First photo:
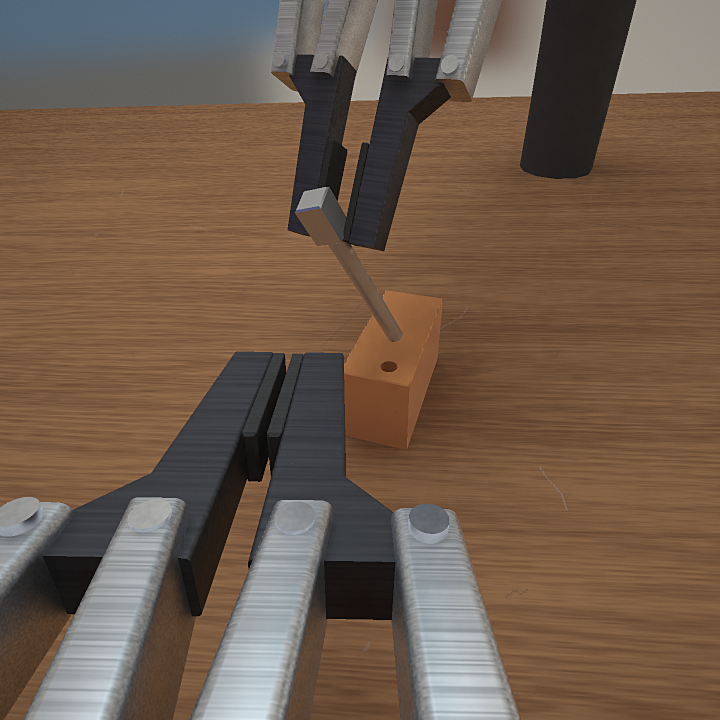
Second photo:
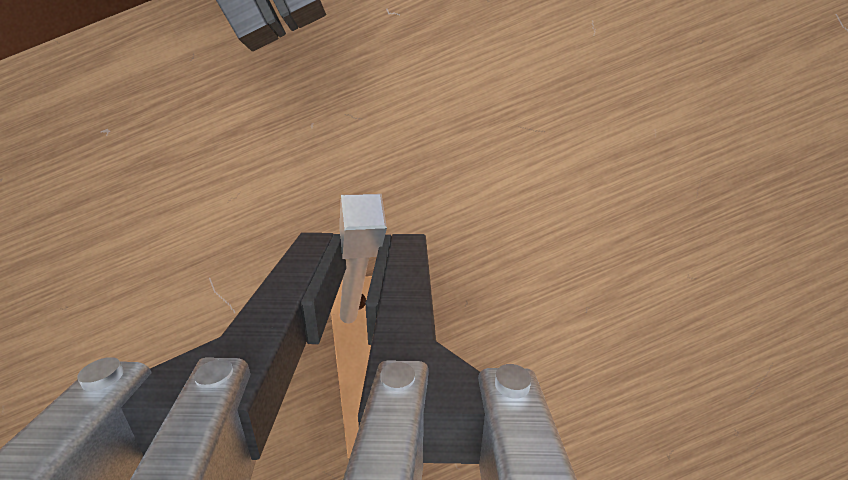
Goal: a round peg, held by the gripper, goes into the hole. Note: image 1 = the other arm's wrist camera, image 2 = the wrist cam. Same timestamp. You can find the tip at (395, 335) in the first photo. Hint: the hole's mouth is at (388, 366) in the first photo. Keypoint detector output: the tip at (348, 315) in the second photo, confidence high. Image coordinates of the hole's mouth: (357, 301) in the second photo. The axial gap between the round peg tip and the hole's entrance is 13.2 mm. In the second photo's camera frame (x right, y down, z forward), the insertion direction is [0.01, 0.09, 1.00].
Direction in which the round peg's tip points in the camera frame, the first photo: [0.40, 0.52, 0.76]
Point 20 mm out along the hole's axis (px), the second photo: (347, 304)
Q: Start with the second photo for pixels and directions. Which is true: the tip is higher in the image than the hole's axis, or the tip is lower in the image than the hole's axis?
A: Lower
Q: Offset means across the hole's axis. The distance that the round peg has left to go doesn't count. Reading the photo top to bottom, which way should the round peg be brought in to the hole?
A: Toward the top
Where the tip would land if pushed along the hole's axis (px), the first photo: (395, 361)
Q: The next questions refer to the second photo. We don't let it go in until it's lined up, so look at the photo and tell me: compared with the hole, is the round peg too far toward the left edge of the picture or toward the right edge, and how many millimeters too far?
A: Toward the left edge, 1 mm
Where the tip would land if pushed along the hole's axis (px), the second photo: (354, 311)
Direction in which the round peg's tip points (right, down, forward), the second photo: [-0.21, 0.48, 0.86]
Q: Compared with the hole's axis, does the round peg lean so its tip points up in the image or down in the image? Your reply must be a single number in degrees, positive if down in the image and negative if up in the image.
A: 23
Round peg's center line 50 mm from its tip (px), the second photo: (357, 253)
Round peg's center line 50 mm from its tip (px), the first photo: (341, 248)
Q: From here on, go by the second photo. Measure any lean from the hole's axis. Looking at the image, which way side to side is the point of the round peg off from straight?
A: Left
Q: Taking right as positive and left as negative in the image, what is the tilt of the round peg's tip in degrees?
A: -12°
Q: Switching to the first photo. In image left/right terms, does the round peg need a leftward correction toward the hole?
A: Yes
